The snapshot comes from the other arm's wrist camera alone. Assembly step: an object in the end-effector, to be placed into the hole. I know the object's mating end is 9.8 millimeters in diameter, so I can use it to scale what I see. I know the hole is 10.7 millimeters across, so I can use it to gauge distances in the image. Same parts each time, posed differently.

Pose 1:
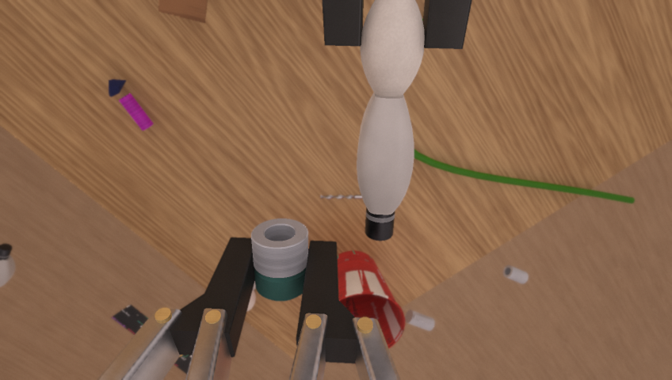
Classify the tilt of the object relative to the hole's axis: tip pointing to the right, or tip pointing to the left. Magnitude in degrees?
0.0°
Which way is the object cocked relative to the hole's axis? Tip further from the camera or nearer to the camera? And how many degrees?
0.0°
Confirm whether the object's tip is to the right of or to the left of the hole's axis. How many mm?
right, 34.4 mm
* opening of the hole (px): [279, 232]

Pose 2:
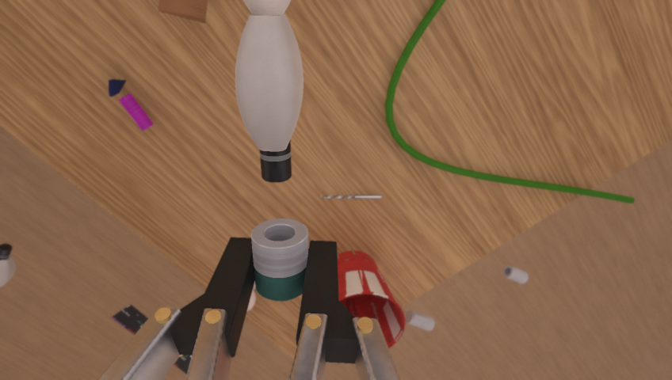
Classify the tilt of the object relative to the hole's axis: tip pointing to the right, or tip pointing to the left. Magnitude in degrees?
right, 0.1°
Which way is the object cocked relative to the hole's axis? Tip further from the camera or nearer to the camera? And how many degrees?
further, 0.1°
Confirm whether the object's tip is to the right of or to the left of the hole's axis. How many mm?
left, 0.1 mm
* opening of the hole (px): [279, 232]

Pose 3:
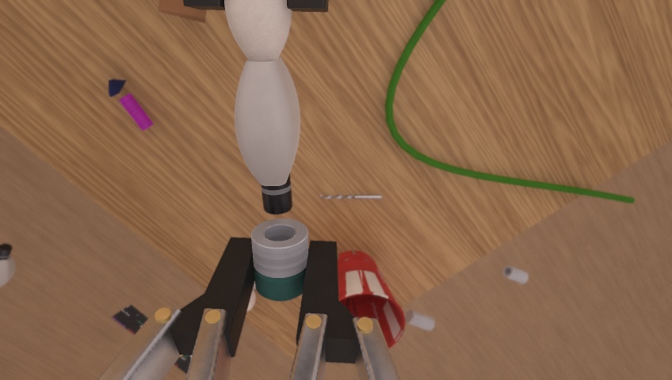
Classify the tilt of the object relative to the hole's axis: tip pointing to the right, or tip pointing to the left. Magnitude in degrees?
right, 2.3°
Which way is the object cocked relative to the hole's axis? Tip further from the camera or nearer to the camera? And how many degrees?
nearer, 0.6°
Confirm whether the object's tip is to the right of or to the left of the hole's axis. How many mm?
left, 0.1 mm
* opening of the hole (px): [279, 232]

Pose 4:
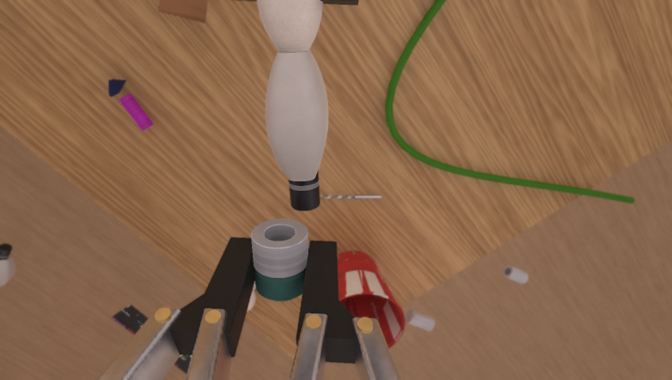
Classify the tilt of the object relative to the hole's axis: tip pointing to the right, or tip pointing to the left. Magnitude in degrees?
right, 2.8°
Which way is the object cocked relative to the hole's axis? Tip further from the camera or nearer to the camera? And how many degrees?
nearer, 2.6°
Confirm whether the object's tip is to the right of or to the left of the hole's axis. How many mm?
right, 9.0 mm
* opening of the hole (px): [279, 232]

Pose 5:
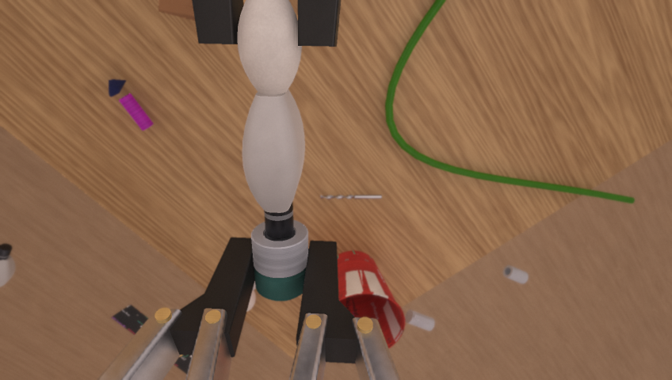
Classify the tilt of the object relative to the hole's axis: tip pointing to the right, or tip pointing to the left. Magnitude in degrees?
0.0°
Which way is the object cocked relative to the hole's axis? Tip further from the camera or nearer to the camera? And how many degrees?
0.0°
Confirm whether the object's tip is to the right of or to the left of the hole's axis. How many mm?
0.0 mm
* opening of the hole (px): [279, 232]

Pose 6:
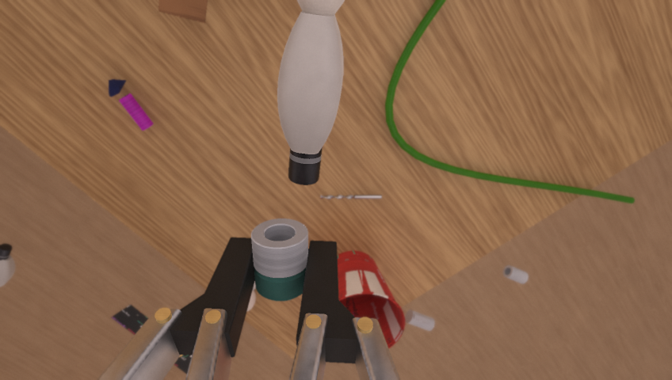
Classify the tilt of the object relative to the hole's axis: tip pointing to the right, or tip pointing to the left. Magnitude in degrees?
left, 5.6°
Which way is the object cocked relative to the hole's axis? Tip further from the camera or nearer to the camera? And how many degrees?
further, 2.2°
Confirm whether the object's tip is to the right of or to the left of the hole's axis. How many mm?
right, 8.5 mm
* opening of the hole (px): [279, 232]

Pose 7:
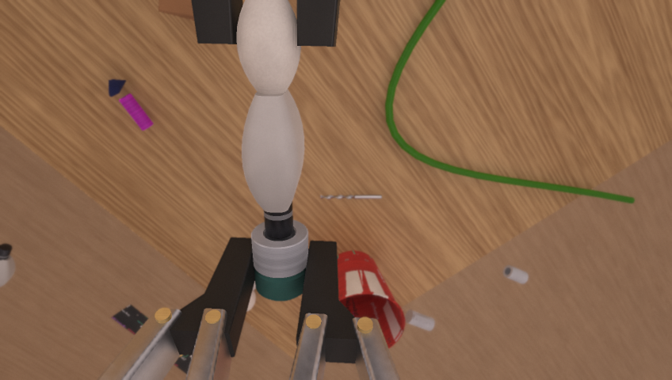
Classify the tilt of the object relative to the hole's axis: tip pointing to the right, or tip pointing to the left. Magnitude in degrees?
right, 0.1°
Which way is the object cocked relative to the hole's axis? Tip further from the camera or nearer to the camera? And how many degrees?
nearer, 0.1°
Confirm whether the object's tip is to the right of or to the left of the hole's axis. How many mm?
left, 0.1 mm
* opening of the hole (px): [279, 232]

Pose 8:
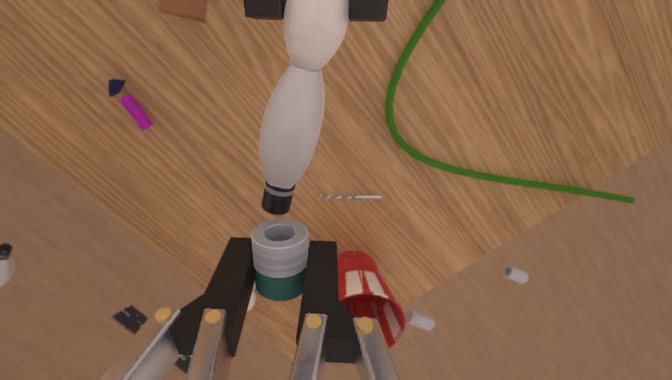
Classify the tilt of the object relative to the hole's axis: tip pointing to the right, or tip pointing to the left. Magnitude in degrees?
left, 13.2°
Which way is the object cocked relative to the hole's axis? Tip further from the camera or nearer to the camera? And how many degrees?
further, 2.5°
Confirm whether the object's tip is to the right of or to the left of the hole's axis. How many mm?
left, 1.1 mm
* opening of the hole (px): [279, 232]
